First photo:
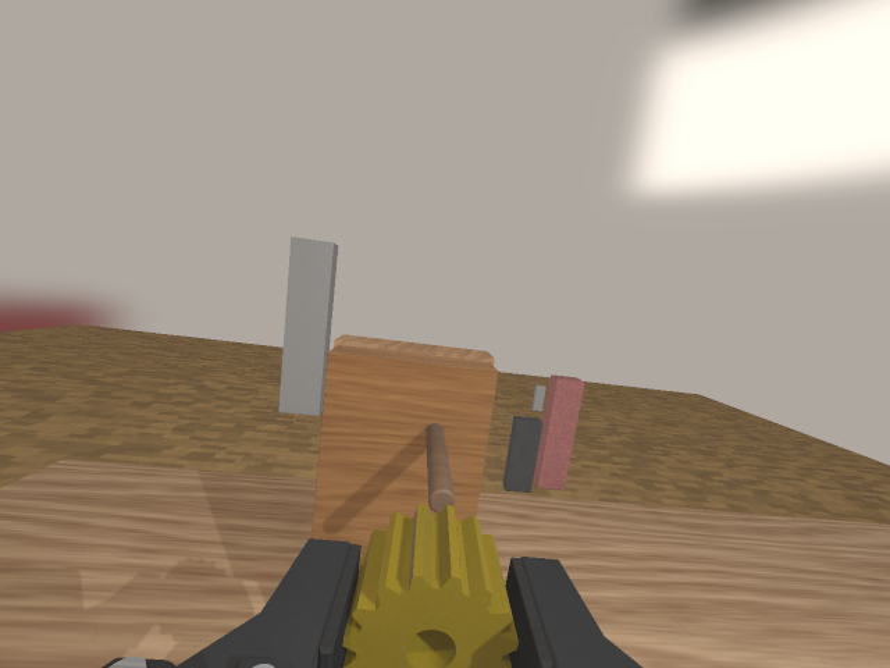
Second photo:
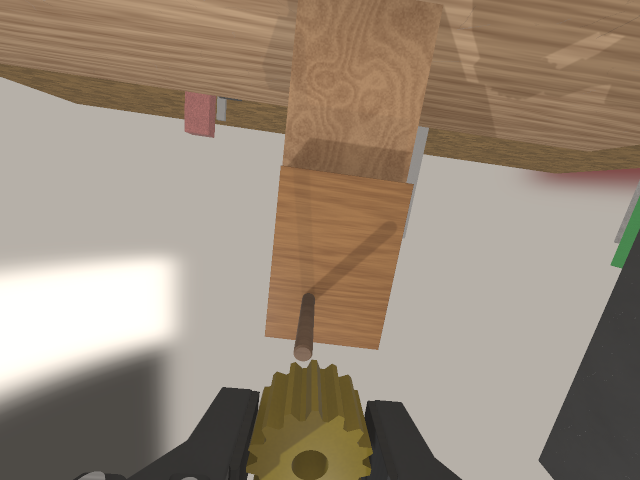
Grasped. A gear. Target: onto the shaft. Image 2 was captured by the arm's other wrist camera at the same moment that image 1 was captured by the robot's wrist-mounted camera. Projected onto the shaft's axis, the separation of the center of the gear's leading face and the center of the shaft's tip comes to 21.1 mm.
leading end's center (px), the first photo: (430, 564)
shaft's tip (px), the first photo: (441, 502)
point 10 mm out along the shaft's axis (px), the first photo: (444, 528)
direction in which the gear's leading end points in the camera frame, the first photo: [-0.04, -0.17, 0.98]
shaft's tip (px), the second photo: (302, 354)
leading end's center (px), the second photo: (310, 403)
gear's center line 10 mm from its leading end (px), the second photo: (310, 436)
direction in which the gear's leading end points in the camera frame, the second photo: [-0.04, -0.17, 0.98]
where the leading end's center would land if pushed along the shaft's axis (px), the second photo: (312, 355)
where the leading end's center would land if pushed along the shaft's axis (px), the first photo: (428, 502)

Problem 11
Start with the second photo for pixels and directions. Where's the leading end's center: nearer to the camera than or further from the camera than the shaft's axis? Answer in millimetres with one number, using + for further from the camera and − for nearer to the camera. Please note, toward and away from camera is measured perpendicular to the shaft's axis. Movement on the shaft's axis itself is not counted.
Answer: 0.1

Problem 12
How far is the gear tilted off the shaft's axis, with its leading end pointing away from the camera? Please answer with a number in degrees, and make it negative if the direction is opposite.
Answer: 3

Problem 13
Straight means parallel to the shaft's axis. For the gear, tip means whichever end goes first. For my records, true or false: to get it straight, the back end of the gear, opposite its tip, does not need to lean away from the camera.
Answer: False
